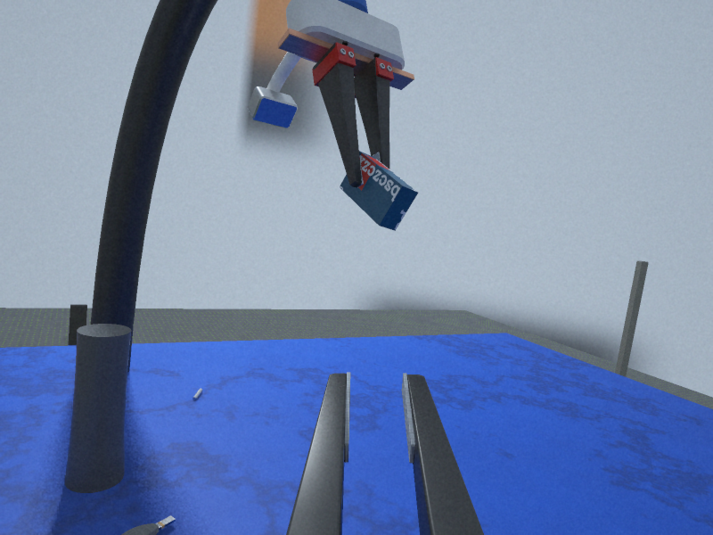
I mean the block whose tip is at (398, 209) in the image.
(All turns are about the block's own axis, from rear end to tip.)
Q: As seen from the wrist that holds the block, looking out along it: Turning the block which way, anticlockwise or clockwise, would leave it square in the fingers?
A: Clockwise

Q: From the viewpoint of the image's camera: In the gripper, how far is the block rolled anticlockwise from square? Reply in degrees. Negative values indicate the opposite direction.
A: -9

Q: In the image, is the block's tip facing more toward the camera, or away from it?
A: Toward
